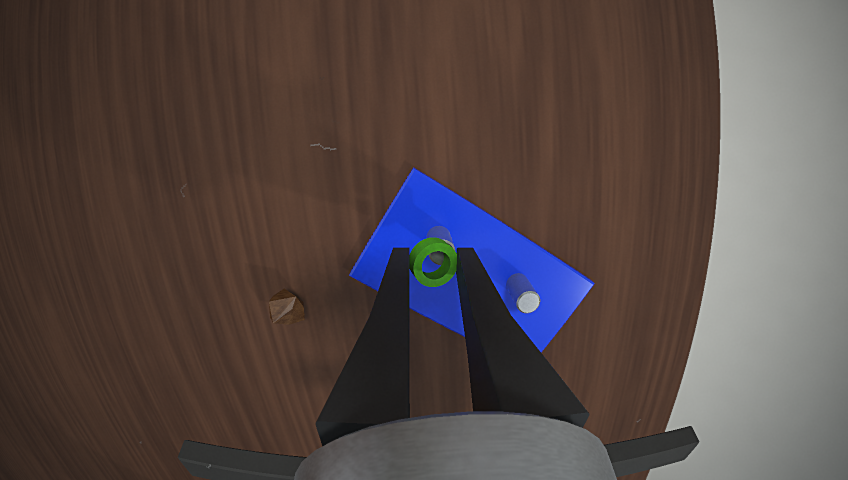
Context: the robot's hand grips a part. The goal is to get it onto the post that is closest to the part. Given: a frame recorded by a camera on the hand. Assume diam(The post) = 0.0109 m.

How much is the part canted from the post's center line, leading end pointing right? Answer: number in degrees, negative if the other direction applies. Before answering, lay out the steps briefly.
Leading end at (430, 258)
10 mm back along its center line: (439, 268)
If it were straight, that would be at (431, 268)
The difference has a component of 7.7 px right
At about 2.74 px/mm, that's 7.7 / 2.74 = 2.8 mm
Its tail end leans asin(2.8 / 10) = 16° that way, so its leading end points left
Answer: -16

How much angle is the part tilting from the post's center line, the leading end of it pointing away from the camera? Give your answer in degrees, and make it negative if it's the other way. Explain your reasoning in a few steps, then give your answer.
Leading end at (430, 258)
10 mm back along its center line: (439, 268)
If it were straight, that would be at (431, 268)
The difference has a component of 2.2 px farther from the camera
At about 2.54 px/mm, that's 2.2 / 2.54 = 0.9 mm
Its tail end leans asin(0.9 / 10) = 5° that way, so its leading end points closer to the camera
Answer: -5
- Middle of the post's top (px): (442, 253)
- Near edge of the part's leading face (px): (426, 237)
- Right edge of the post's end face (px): (453, 250)
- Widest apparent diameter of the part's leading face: 46 px
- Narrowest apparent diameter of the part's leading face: 40 px
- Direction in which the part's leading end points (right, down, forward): [-0.32, -0.32, 0.89]
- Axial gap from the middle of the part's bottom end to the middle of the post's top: 3.6 mm
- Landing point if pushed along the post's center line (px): (429, 255)
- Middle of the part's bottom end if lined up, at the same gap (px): (442, 256)
